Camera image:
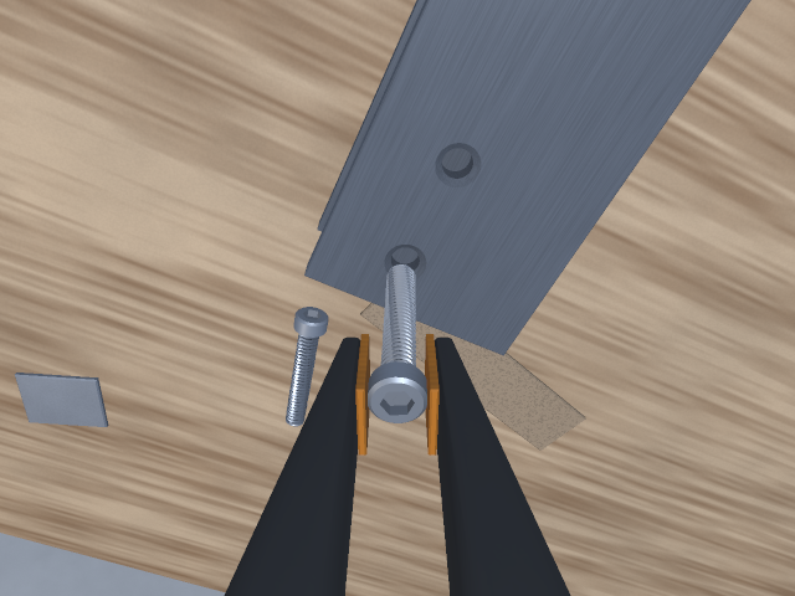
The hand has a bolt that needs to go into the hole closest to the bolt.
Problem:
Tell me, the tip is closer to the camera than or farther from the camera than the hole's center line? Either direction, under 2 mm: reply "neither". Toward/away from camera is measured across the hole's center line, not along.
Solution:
neither

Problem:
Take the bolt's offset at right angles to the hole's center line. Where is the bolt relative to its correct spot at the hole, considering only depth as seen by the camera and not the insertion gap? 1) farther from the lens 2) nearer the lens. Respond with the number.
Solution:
1
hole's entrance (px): (405, 263)
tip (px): (401, 275)
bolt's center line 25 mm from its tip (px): (399, 326)
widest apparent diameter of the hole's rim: 29 px
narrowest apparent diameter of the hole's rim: 26 px
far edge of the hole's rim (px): (405, 276)
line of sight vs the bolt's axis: 29°
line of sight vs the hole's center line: 27°
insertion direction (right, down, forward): [0.00, -0.51, 0.86]
